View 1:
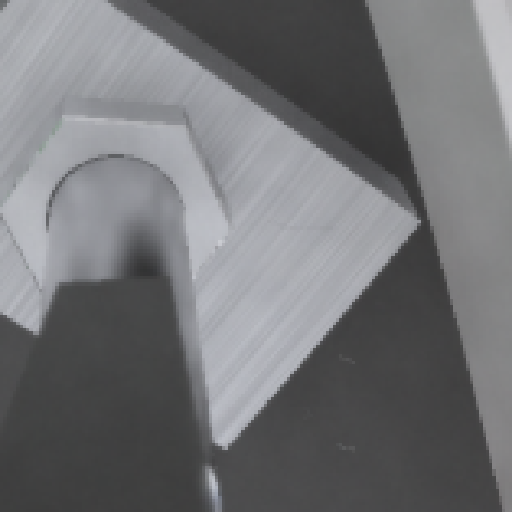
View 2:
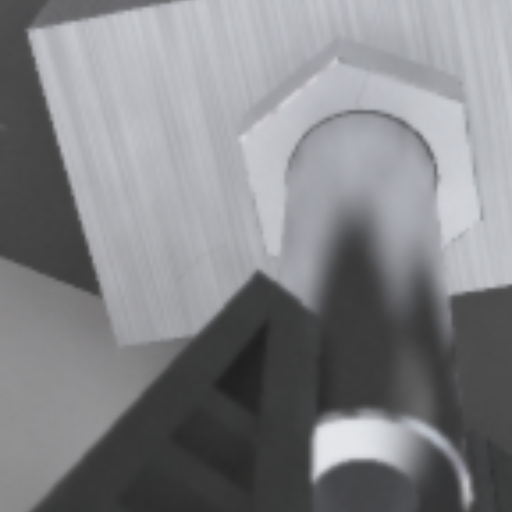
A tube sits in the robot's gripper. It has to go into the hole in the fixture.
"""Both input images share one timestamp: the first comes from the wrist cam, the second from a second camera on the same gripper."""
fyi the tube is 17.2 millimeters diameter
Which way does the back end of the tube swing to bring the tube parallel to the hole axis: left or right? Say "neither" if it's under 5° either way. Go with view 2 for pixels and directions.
neither
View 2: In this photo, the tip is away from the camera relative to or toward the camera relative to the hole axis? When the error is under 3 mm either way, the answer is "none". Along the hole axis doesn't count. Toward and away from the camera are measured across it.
none
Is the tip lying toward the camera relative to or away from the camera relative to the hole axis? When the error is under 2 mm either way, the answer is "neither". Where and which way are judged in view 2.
neither
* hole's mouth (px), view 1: (115, 220)
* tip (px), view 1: (117, 220)
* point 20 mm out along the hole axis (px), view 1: (116, 291)
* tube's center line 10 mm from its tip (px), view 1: (117, 254)
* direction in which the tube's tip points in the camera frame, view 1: [0.04, -0.40, 0.91]
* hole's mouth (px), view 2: (362, 180)
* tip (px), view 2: (361, 182)
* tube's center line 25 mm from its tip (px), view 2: (361, 282)
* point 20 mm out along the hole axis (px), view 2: (362, 258)
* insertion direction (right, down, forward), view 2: [0.05, -0.41, 0.91]
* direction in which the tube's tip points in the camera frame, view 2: [0.05, -0.41, 0.91]
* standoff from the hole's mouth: 0.2 mm
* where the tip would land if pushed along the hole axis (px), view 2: (361, 181)
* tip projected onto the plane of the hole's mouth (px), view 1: (117, 220)
